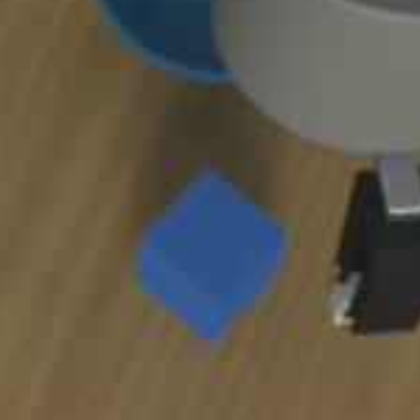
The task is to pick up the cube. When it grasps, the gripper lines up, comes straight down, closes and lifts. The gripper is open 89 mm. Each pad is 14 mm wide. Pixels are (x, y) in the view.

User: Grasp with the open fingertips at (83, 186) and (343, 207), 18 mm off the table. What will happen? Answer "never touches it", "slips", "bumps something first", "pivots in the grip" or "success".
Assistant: slips
